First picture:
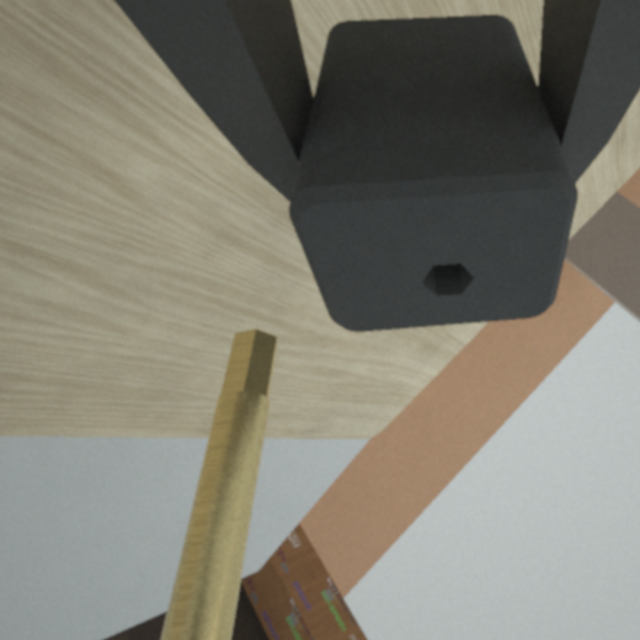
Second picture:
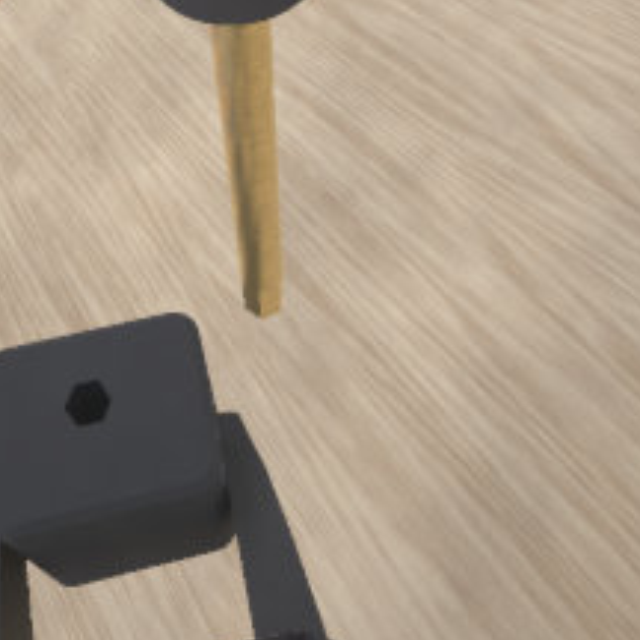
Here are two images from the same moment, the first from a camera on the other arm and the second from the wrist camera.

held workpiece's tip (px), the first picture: (257, 338)
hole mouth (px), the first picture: (448, 280)
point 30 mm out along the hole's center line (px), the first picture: (469, 512)
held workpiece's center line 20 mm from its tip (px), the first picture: (229, 476)
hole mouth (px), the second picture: (88, 402)
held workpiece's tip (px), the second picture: (264, 301)
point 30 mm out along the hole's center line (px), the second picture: (46, 329)
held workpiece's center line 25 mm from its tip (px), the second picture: (257, 222)
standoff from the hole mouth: 0.3 mm
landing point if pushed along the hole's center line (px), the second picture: (264, 302)
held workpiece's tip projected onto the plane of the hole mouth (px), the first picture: (257, 337)

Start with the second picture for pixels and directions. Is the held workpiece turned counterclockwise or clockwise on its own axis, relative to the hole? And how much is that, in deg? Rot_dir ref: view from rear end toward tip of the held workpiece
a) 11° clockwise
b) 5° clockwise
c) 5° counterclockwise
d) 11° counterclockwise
d

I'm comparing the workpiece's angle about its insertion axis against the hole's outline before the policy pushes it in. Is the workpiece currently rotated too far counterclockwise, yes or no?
Yes.

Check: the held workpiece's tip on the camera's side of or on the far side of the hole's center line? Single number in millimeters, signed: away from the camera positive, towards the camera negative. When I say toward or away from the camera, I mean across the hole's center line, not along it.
6.1

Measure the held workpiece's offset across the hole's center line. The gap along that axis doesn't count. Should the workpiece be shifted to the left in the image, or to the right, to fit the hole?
It should be shifted to the left.

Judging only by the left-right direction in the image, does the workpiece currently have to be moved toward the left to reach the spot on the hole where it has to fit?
Yes

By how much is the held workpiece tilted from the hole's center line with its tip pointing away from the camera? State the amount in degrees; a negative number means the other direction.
-3

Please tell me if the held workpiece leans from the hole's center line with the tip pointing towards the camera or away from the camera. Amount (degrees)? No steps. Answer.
towards, 3°
